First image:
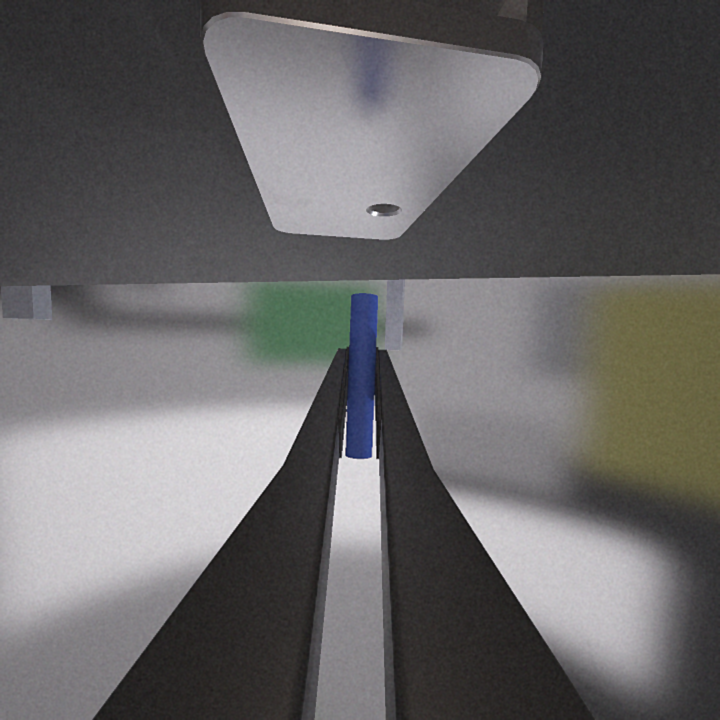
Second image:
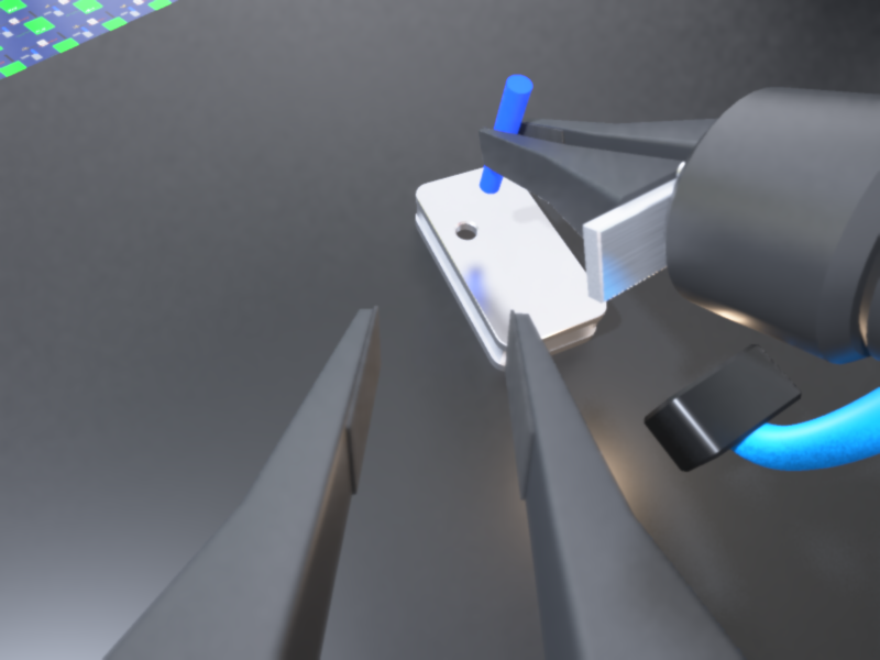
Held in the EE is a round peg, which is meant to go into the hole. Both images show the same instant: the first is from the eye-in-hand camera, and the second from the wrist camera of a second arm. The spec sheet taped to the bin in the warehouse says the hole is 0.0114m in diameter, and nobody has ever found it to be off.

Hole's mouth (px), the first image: (383, 210)
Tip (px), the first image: (364, 296)
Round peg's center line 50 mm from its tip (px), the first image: (359, 434)
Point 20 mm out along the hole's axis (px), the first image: (382, 265)
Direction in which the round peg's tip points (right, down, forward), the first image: [0.04, -1.00, 0.03]
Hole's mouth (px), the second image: (466, 230)
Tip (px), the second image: (489, 185)
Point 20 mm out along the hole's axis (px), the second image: (470, 202)
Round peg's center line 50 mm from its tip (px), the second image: (514, 100)
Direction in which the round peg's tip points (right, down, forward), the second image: [-0.12, 0.44, 0.89]
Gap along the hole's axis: 32 mm
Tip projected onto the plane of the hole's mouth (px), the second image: (481, 232)
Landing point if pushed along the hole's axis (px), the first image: (367, 205)

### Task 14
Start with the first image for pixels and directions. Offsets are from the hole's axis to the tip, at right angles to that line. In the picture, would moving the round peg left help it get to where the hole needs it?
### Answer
No

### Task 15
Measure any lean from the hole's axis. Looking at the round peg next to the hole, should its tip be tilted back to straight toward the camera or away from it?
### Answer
Its tip should be tilted back toward the camera.

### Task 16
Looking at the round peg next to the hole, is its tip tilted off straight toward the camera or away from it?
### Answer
Its tip is tilted off away from the camera.

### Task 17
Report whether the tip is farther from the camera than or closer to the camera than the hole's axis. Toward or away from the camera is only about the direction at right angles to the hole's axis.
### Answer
Closer

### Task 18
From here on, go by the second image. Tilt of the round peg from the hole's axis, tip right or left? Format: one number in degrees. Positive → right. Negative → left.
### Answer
-5

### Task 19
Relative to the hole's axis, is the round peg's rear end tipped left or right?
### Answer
Right
